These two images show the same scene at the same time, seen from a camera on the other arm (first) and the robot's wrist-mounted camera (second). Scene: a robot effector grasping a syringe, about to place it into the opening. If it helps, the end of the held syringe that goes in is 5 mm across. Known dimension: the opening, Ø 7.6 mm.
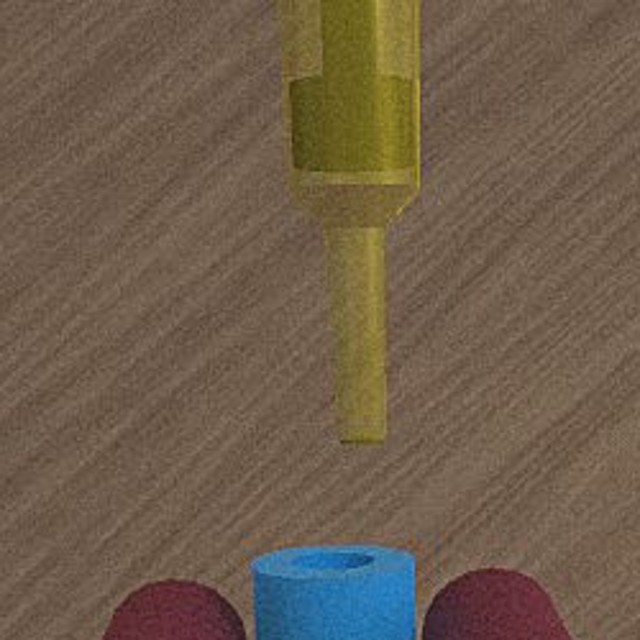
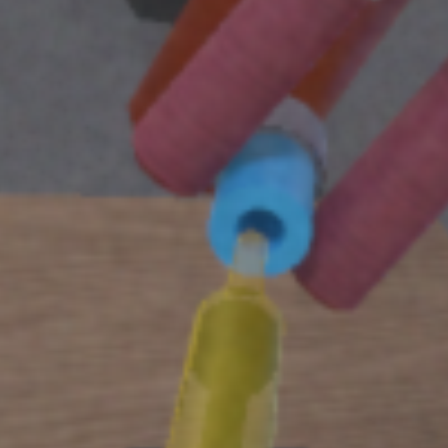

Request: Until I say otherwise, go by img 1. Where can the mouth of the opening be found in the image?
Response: (333,560)
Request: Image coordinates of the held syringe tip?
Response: (361,441)
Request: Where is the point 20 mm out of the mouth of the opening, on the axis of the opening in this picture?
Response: (324,333)
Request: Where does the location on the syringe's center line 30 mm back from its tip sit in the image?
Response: (349,53)
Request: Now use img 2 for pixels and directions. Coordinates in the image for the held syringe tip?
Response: (251,244)
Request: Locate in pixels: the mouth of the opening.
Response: (259,231)
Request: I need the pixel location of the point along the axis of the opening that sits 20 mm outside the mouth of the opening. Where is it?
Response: (248,306)
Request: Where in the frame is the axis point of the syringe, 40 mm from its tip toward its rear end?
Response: (223,430)
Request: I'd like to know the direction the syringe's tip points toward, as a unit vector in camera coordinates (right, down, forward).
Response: [-0.01, -0.34, 0.94]
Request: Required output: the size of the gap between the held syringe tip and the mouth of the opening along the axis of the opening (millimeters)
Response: 11.1 mm
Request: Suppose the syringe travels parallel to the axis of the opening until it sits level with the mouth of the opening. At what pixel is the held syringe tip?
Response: (257,206)
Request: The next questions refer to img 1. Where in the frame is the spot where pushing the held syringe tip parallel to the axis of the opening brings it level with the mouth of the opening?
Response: (364,567)
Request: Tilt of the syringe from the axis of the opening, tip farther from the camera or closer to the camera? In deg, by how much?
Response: 0°
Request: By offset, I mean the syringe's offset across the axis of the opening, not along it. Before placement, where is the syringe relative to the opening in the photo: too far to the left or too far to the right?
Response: It's too far to the right.
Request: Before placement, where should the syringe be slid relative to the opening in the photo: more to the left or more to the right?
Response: It should be slid more to the left.
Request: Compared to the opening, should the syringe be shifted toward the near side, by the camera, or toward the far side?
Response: Toward the far side, 3.0 mm.
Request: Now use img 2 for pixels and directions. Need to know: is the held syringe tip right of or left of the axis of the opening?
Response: left
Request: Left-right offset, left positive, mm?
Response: 0.8 mm
